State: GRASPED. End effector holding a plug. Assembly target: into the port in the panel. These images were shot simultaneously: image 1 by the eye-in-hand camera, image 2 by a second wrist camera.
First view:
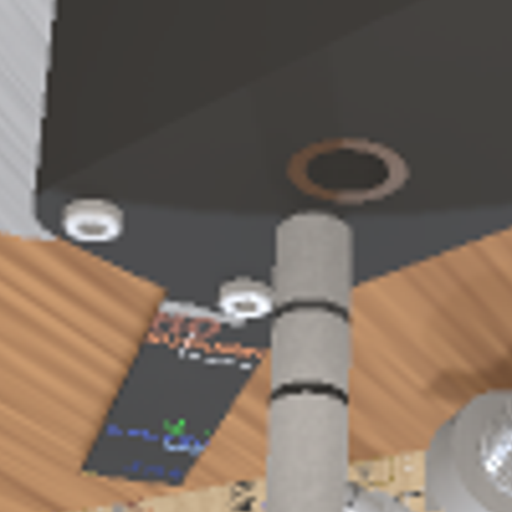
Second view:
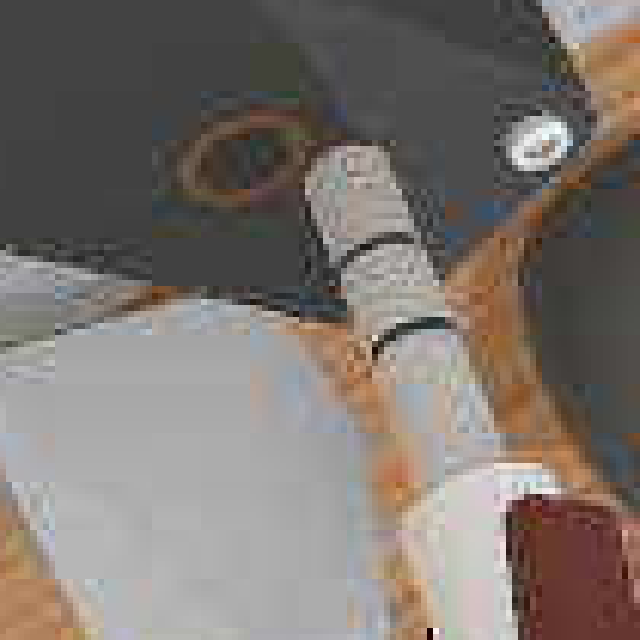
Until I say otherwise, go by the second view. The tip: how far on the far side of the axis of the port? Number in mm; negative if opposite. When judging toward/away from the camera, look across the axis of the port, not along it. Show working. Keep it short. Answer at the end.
The second view: tip at (341, 164), port at (244, 159)
The first view: tip at (314, 224), port at (347, 171)
Let g be the gap along the axis, d the offset away from the second view's camera, and s the offset to the right in the second view
s ≈ 6.3 mm
In the second view it looks 3.0 mm out along the axis: 0.79 g + 0.61 d - 0.02 s = 3.0
In the first view it looks -2.7 mm across the axis (right is positive): -1.0 d + 0.08 s = -2.7
Solving: g = 1.5 mm, d = 3.2 mm
So: 3.2
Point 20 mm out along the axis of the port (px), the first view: (343, 392)
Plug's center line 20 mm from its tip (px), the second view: (428, 386)
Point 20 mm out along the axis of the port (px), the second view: (333, 380)
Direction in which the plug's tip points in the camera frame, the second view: [-0.30, -0.86, 0.41]
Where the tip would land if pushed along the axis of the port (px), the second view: (335, 150)
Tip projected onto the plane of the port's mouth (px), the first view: (314, 210)
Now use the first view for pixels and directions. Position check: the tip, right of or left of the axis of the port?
Left
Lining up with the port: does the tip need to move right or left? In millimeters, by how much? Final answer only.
2.7 mm right
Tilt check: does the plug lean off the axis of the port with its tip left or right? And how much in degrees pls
0°
